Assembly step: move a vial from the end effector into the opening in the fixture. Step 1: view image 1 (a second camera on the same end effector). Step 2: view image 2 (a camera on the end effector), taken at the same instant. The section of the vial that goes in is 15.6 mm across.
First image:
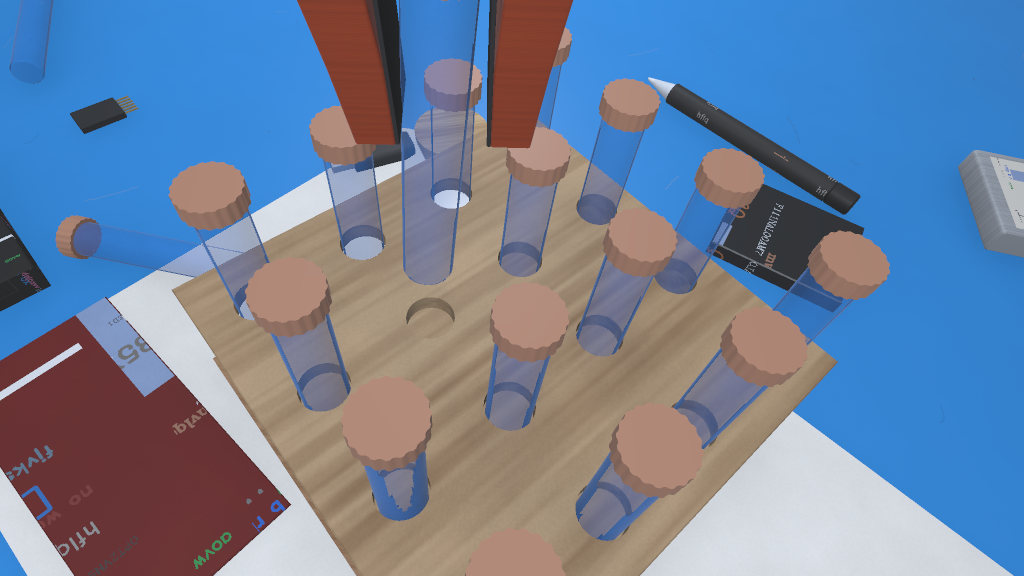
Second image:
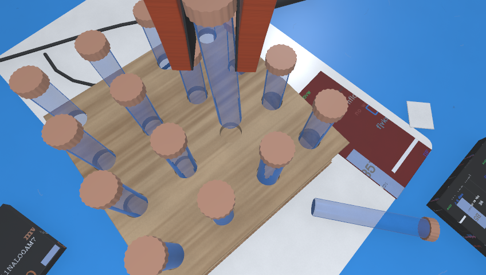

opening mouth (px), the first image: (430, 317)
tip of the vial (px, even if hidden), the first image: (428, 266)
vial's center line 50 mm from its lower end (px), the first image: (433, 148)
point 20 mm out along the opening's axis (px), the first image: (429, 285)
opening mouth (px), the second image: (230, 132)
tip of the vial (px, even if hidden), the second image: (230, 118)
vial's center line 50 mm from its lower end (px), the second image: (222, 75)
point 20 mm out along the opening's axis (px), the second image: (230, 121)
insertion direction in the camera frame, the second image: [-0.01, 0.37, 0.93]
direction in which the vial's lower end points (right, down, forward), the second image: [0.03, 0.38, 0.93]
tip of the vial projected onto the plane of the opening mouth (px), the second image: (231, 134)
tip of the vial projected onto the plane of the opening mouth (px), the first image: (429, 313)
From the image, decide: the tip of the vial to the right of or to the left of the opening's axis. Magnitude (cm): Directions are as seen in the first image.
left, 0.03 cm
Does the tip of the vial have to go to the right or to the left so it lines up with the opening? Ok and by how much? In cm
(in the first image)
right, 0.03 cm
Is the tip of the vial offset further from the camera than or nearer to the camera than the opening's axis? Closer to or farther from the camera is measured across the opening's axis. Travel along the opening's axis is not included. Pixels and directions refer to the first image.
further
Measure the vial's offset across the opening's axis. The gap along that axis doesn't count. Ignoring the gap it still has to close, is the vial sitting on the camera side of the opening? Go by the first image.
No
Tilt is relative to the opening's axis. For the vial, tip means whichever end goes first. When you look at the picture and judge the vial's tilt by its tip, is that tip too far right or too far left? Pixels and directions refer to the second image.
The tip is too far right.
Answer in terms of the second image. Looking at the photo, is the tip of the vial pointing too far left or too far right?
It's pointing too far right.
